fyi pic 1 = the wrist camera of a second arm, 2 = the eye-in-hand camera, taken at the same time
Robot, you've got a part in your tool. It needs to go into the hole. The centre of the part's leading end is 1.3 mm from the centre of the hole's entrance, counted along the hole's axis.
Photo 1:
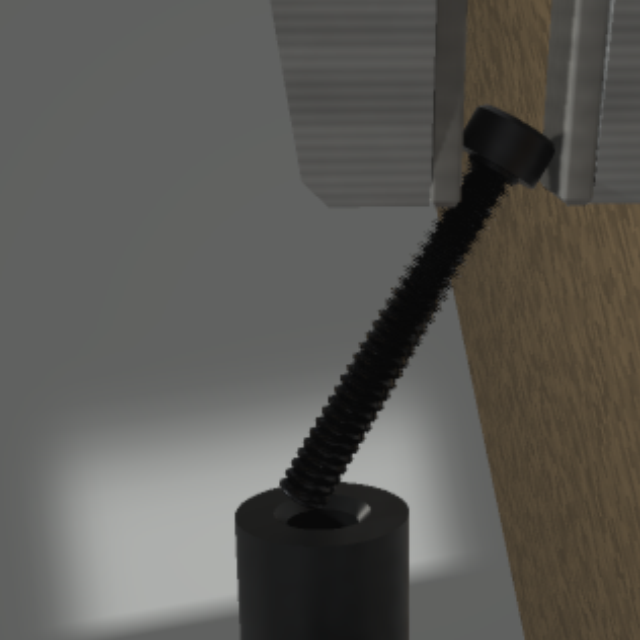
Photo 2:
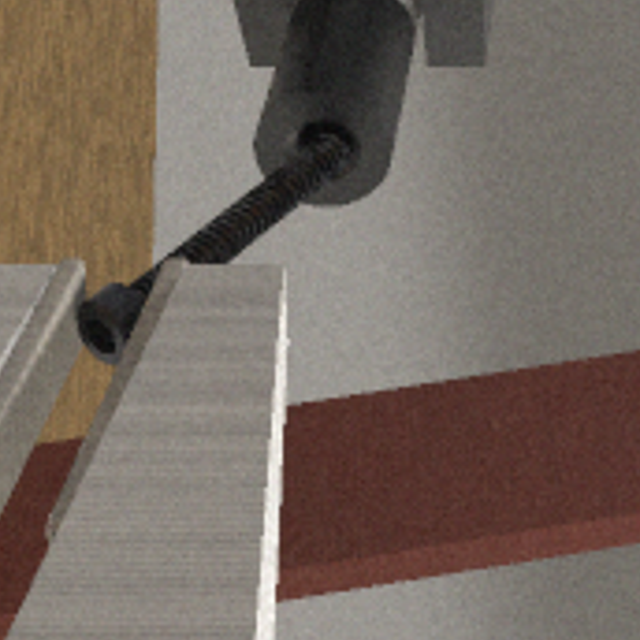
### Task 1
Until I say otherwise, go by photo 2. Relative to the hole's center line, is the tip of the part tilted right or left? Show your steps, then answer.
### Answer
Tip at x=335, y=149
20 mm back along its center line: x=134, y=309
If it were straight, that would be at x=288, y=344
The difference has a component of 159.8 px left
At about 16.21 px/mm, that's 159.8 / 16.21 = 9.9 mm
Its rear end leans asin(9.9 / 20) = 30° that way, so its tip points right
Answer: right

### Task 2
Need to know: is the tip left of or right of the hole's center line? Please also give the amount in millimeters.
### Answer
0.9 mm right

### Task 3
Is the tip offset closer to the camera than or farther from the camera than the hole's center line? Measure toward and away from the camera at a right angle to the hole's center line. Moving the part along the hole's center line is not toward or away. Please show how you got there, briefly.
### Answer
Photo 2: tip at x=335, y=149, hole at x=322, y=150
Photo 1: tip at x=301, y=496, hole at x=322, y=511
Let g be the gap along the axis, d the offset away from photo 2's camera, and s the offset to the right in photo 2
s ≈ 0.9 mm
In photo 2 it looks -0.2 mm out along the axis: 0.6 g + 0.8 d = -0.2
In photo 1 it looks 0.9 mm out along the axis: 0.93 g + 0.35 d + 0.09 s = 0.9
Solving: g = 1.4 mm, d = -1.3 mm
Answer: closer

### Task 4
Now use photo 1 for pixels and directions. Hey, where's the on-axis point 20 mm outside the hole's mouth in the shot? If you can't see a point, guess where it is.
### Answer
x=314, y=150

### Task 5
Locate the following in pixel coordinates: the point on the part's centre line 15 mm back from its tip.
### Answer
x=439, y=261

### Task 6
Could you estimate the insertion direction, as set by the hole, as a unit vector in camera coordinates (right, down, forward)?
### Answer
[0.01, 0.97, 0.23]

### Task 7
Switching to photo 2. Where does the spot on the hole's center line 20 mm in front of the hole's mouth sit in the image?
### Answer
x=275, y=342

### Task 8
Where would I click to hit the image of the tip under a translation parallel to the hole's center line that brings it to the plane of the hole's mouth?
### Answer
x=338, y=138

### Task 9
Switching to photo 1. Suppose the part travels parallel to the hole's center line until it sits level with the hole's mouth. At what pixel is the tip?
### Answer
x=301, y=518

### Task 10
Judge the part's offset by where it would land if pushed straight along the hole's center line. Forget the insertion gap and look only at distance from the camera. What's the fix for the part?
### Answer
Move it away from the camera.

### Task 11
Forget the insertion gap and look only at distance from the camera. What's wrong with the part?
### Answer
Too close to the camera.
